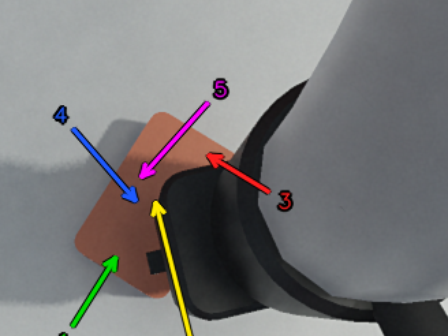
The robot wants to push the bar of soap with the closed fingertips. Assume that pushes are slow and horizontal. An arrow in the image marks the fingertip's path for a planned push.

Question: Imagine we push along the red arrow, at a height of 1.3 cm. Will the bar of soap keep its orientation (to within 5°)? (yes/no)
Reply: no

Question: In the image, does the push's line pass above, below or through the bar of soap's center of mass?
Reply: Above it

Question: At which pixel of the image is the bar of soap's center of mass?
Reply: [158, 207]

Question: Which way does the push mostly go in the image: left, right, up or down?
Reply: left

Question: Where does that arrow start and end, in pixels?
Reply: From [268, 191] to [209, 155]
